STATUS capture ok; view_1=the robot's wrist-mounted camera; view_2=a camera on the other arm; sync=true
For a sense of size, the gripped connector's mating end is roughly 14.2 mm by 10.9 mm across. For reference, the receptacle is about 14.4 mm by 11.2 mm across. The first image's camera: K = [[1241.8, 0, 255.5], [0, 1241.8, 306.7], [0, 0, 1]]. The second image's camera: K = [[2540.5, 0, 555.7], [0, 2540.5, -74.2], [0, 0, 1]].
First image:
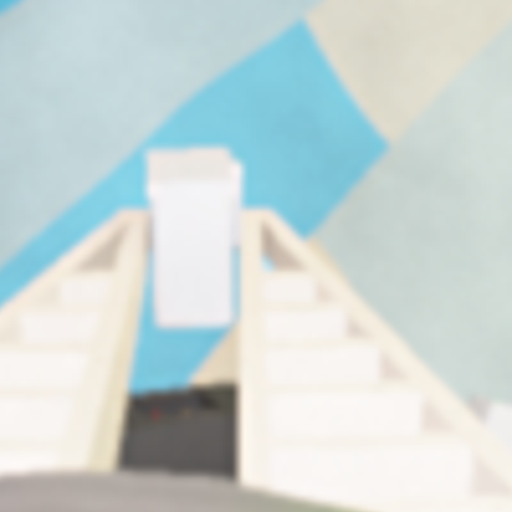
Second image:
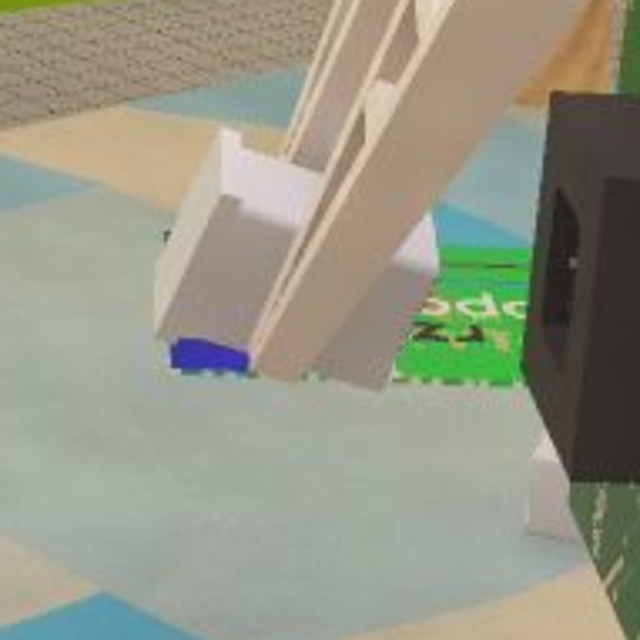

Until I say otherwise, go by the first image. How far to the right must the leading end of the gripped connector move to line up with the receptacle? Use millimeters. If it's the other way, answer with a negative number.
-3.6

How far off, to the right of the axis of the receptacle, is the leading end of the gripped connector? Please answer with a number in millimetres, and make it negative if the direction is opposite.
3.6

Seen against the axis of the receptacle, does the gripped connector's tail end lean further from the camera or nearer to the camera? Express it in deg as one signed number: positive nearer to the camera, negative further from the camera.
17

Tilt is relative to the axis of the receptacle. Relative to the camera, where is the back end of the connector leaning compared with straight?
Toward the camera

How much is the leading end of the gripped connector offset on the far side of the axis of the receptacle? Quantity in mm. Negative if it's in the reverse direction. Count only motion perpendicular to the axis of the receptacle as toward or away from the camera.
5.2

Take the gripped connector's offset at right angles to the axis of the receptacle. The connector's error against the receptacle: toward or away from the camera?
Away

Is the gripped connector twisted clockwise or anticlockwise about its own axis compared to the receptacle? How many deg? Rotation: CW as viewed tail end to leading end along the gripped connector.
12 degrees clockwise

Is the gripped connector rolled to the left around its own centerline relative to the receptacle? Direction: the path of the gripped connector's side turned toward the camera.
Yes

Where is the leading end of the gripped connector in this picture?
(193, 307)

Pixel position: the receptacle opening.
(175, 403)

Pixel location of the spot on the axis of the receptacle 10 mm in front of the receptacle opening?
(169, 333)

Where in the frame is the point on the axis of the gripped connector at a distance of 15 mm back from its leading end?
(190, 207)

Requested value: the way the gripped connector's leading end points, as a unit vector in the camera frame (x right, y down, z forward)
[0.01, 0.92, 0.39]

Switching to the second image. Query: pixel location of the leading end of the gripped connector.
(406, 301)

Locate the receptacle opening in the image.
(559, 279)

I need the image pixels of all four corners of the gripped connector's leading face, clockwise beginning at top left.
(432, 206), (443, 271), (378, 398), (371, 329)

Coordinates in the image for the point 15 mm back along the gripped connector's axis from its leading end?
(250, 251)

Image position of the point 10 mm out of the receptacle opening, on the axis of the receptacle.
(449, 275)

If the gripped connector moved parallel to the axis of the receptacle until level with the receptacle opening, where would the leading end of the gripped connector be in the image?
(544, 305)

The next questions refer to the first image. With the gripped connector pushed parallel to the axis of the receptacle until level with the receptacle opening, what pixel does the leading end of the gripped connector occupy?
(200, 395)

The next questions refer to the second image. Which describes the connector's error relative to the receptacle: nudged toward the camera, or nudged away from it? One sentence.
It's nudged away from the camera.

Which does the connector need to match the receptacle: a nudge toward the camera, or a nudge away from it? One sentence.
It needs a nudge toward the camera.

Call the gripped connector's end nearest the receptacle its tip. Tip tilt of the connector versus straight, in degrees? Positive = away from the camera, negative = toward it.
+7°

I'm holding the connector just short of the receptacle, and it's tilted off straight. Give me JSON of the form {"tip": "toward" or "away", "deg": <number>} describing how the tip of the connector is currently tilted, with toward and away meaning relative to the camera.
{"tip": "away", "deg": 7}
